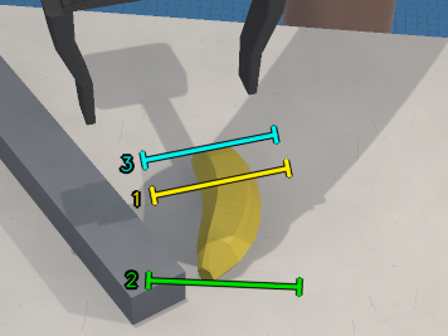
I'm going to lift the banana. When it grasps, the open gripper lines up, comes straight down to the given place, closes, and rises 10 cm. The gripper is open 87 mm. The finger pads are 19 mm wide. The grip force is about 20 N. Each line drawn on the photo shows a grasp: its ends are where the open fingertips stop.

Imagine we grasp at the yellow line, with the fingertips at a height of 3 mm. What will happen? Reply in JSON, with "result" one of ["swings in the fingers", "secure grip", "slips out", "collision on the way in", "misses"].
{"result": "secure grip"}
